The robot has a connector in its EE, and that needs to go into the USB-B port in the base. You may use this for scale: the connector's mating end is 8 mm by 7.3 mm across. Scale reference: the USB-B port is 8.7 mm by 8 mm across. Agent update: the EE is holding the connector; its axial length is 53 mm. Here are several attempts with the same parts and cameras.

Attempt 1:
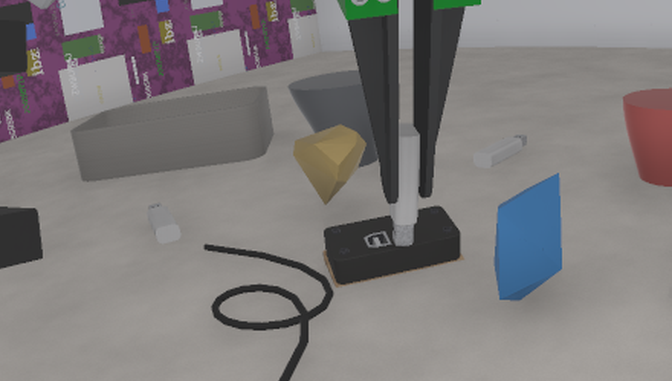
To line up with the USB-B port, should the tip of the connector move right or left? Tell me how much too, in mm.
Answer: Left, 11 mm
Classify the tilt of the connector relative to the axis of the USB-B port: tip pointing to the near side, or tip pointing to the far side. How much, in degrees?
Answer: Near side, 1 deg
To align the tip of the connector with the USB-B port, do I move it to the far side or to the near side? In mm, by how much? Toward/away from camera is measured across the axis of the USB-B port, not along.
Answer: Far side, 5 mm
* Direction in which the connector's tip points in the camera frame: [0.03, 0.90, 0.44]

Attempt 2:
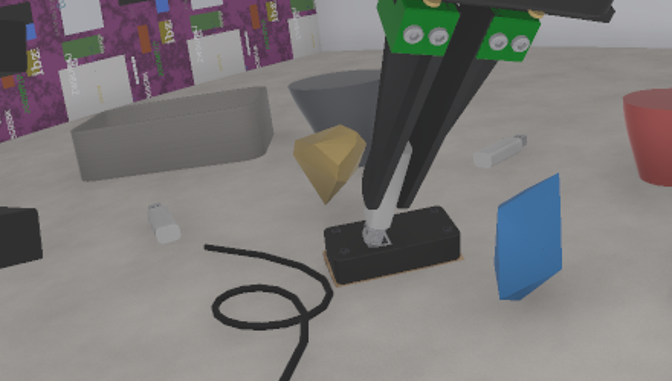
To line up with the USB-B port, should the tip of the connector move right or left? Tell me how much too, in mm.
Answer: Right, 3 mm
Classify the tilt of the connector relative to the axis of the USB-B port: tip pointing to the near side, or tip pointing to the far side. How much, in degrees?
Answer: Far side, 11 deg
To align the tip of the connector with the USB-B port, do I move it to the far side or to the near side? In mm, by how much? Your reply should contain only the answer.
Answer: Far side, 2 mm
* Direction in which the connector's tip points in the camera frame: [-0.14, 0.78, 0.61]

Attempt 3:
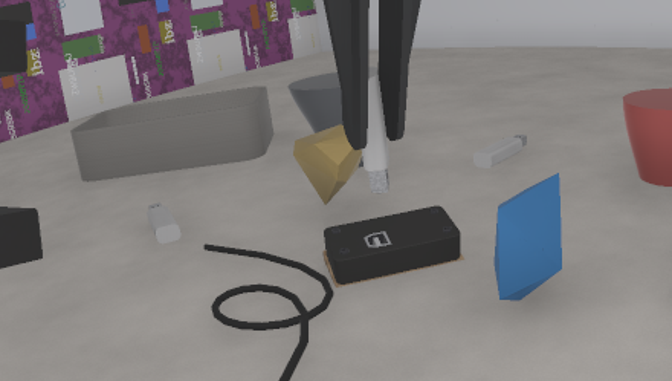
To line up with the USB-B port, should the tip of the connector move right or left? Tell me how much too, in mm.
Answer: Left, 3 mm
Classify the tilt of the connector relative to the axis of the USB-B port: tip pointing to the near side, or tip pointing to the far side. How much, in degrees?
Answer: 0 deg
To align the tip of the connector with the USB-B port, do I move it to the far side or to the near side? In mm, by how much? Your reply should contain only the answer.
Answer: Near side, 2 mm
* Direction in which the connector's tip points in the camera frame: [0.16, 0.88, 0.44]

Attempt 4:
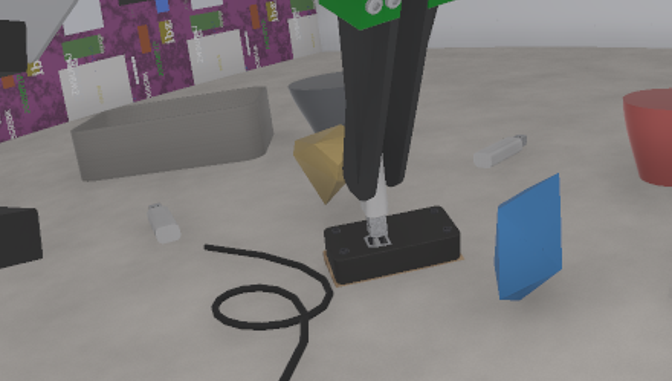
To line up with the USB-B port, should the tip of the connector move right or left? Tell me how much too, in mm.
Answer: 0 mm
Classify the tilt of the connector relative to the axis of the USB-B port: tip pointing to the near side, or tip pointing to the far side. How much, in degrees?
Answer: 0 deg
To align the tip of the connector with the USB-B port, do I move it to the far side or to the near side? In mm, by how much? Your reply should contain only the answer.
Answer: Near side, 2 mm
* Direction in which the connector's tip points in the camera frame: [0.15, 0.88, 0.45]

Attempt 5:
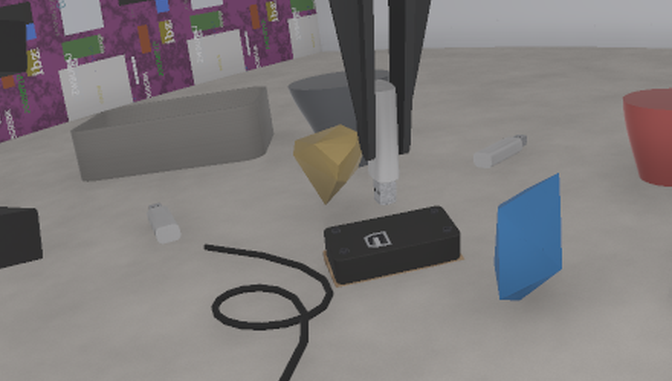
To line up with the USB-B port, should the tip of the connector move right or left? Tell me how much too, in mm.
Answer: Left, 5 mm
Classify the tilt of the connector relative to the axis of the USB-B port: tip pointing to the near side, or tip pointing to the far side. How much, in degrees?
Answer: Near side, 1 deg
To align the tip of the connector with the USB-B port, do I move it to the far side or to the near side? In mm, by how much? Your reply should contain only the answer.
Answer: Near side, 3 mm
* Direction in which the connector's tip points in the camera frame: [0.09, 0.90, 0.44]

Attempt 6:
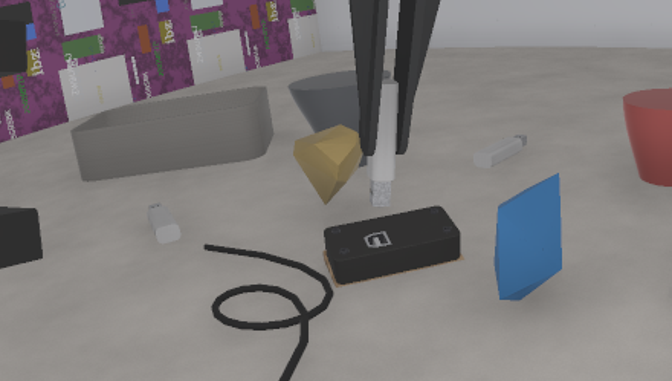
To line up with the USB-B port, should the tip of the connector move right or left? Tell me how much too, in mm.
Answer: Left, 2 mm
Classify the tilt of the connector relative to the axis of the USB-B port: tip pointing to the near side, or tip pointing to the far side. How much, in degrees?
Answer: Near side, 10 deg
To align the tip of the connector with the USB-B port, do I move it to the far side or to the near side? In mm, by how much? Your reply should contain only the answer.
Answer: Far side, 2 mm
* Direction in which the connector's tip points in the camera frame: [-0.01, 0.95, 0.30]

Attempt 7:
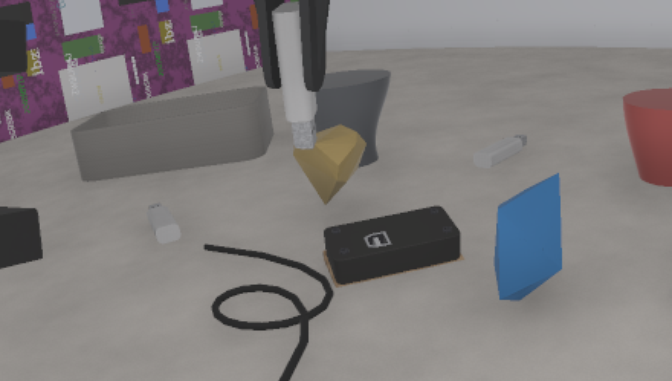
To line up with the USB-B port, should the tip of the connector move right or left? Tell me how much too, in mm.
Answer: Right, 25 mm
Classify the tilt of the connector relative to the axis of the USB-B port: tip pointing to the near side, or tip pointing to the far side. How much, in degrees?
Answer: Far side, 2 deg
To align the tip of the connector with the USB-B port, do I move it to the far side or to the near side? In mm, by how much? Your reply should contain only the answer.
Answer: Far side, 20 mm
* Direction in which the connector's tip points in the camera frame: [0.10, 0.88, 0.47]

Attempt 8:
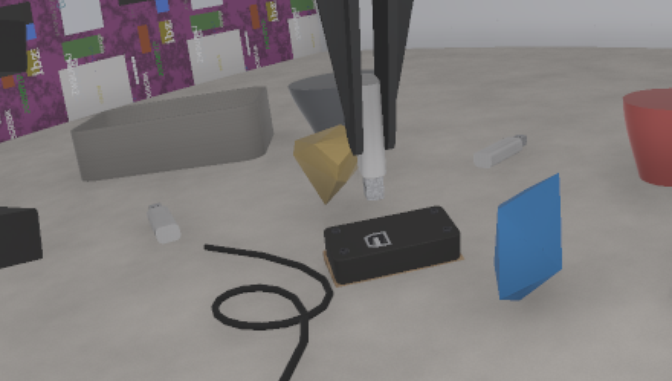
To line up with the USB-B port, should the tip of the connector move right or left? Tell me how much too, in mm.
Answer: 0 mm
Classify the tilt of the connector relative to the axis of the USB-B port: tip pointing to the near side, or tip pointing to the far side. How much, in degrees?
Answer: 0 deg
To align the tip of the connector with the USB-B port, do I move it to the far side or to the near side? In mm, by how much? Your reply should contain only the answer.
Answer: 0 mm
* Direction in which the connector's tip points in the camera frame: [0.11, 0.89, 0.45]
